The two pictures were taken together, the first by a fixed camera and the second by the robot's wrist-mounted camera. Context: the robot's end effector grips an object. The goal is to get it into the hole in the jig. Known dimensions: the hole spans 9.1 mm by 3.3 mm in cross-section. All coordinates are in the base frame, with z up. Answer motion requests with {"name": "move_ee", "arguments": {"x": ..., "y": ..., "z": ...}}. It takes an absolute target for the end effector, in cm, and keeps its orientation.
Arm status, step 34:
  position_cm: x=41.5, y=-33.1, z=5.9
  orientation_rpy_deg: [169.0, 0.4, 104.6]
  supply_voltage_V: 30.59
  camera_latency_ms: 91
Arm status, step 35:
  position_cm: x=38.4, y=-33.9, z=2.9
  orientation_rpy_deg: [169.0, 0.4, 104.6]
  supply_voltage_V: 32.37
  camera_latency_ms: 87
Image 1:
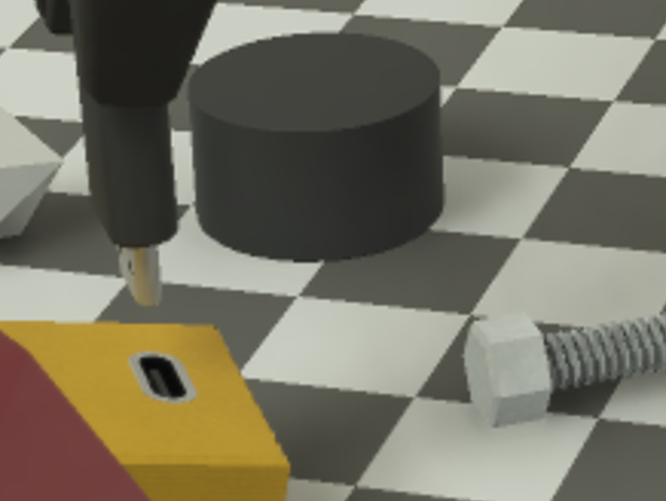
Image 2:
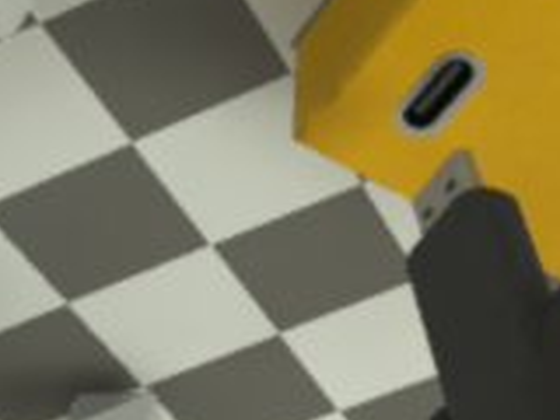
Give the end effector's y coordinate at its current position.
-33.9 cm

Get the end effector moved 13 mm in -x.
{"name": "move_ee", "arguments": {"x": 37.1, "y": -33.9, "z": 2.9}}

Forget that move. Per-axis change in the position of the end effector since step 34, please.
x=-3.1, y=-0.8, z=-3.0
